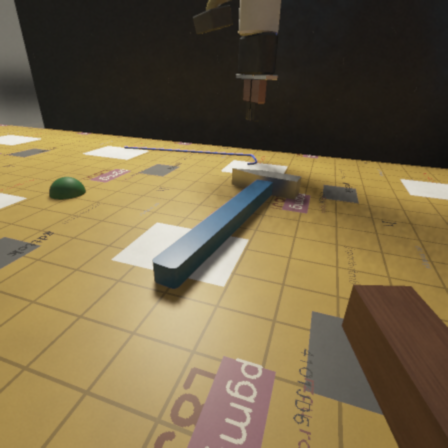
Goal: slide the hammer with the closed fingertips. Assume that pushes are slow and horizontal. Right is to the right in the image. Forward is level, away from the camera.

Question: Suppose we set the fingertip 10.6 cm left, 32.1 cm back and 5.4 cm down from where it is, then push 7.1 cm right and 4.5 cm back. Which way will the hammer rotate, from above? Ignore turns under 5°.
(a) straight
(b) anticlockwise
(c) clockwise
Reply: b
